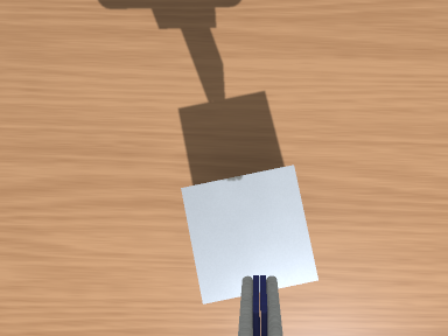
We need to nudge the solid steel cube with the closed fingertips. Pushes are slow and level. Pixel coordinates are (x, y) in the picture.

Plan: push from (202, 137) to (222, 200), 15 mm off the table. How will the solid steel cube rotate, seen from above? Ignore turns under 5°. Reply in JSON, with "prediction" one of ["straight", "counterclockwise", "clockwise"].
{"prediction": "counterclockwise"}
